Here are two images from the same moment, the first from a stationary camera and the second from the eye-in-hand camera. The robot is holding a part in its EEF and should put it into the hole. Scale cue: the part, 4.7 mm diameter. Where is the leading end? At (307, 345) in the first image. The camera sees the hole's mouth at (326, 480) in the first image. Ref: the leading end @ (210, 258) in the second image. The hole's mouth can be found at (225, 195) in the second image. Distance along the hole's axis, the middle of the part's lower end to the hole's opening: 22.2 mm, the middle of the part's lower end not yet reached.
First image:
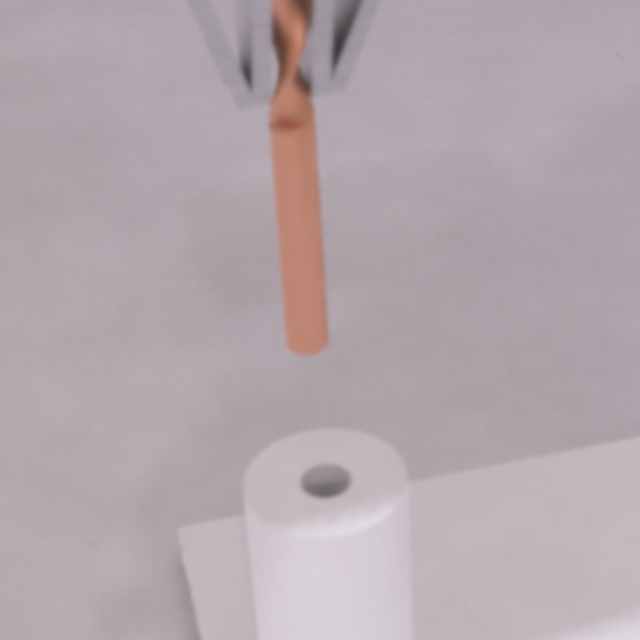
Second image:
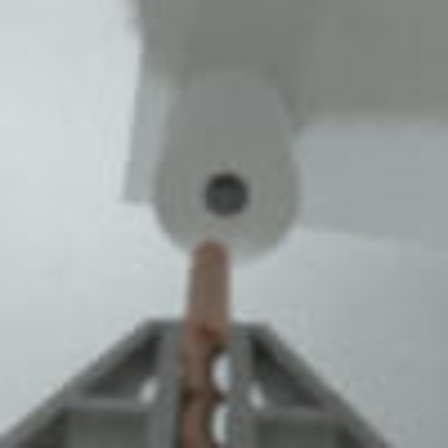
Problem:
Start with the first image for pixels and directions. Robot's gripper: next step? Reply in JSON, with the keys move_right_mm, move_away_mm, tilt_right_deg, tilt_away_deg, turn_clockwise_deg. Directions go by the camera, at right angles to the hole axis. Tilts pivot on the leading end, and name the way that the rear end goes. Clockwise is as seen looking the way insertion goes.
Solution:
{"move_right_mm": 1.1, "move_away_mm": 2.3, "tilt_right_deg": 0, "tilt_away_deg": 0, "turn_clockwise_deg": 0}
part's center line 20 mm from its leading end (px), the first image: (297, 193)
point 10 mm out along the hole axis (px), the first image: (321, 416)
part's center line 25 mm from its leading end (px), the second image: (206, 331)
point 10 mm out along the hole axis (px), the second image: (225, 215)
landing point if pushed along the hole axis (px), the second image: (212, 209)
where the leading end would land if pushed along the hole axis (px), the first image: (317, 494)
